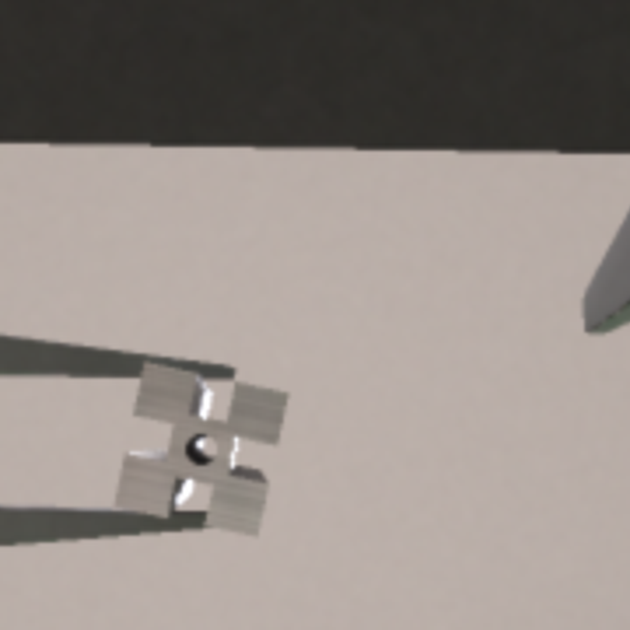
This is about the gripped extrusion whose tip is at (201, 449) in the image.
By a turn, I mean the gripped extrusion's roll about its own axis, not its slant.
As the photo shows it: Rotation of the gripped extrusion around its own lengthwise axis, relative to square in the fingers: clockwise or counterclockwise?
Clockwise
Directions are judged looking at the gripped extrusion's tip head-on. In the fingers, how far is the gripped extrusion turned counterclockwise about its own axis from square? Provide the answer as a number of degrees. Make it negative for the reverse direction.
-11
